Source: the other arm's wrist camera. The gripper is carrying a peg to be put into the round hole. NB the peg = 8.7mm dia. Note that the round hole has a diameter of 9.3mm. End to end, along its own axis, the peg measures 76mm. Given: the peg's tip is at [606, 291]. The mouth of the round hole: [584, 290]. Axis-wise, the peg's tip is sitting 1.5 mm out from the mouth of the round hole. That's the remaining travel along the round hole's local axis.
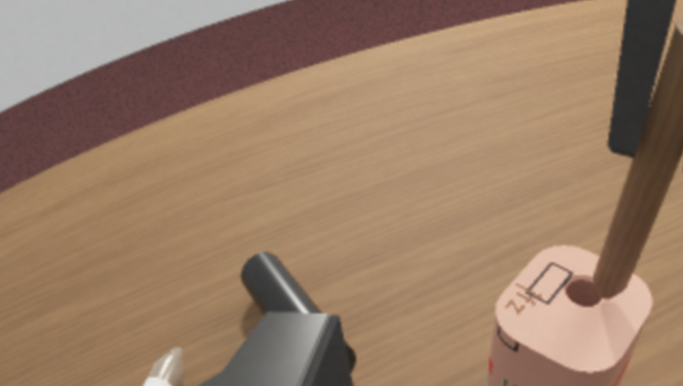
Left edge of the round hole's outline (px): [566, 285]
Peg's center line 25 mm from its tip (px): [630, 227]
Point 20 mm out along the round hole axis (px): [601, 229]
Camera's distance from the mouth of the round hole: 16.0 cm
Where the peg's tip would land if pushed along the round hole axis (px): [604, 295]
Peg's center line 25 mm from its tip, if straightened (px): [630, 213]

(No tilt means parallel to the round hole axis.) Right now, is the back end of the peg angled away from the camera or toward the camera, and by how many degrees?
Toward the camera, 10 degrees

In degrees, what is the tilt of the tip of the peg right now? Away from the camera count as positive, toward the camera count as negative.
+10°
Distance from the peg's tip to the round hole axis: 5 mm
